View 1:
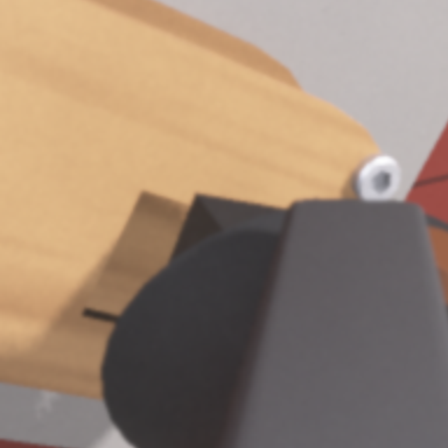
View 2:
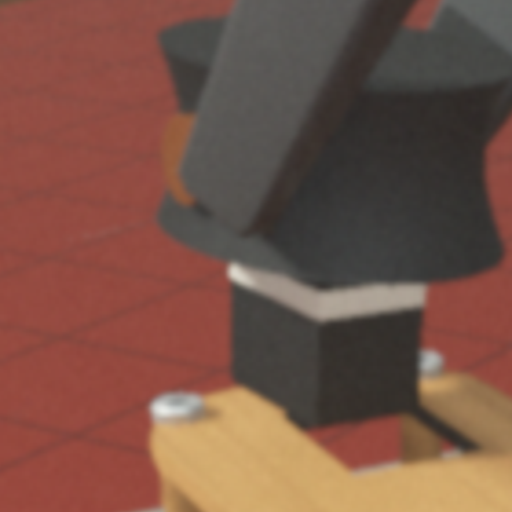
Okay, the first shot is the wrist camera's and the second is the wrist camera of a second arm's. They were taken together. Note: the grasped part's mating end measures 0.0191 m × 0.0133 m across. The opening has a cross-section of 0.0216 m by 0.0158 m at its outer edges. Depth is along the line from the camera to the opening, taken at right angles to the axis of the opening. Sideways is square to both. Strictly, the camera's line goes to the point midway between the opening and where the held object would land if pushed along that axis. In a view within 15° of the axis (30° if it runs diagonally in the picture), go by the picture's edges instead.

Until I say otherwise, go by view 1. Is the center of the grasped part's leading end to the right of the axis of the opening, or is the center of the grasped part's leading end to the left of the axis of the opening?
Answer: Right

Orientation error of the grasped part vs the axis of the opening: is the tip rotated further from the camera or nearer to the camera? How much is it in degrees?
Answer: 1.7 degrees nearer

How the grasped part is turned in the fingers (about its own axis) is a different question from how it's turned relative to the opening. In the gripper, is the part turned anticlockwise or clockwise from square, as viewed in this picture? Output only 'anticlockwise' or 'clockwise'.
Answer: clockwise

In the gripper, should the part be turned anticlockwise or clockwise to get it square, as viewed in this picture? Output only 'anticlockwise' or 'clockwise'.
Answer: anticlockwise

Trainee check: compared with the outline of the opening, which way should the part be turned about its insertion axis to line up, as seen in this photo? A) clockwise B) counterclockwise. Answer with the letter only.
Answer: A

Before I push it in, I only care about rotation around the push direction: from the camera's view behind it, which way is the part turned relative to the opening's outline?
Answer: Counterclockwise

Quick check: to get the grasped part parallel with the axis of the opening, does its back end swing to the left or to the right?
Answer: Right

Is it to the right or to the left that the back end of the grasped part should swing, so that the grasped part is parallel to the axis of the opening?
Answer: Right

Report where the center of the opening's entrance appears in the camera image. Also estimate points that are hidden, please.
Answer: (193, 276)

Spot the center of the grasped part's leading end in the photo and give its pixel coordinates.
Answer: (247, 254)

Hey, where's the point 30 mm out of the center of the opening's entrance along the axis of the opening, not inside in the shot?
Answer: (320, 427)

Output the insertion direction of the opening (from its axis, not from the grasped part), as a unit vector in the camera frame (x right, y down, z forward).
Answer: [-0.50, -0.51, 0.69]

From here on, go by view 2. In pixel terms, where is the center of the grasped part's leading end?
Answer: (323, 398)

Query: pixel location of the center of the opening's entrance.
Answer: (380, 431)

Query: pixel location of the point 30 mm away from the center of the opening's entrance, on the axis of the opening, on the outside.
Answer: (370, 173)

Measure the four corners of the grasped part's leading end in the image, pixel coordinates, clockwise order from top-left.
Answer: (234, 383), (329, 368), (414, 413), (316, 430)

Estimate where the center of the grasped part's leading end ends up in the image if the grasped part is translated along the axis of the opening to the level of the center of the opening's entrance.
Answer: (325, 435)

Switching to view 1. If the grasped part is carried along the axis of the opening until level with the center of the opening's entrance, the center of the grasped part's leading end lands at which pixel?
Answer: (230, 236)
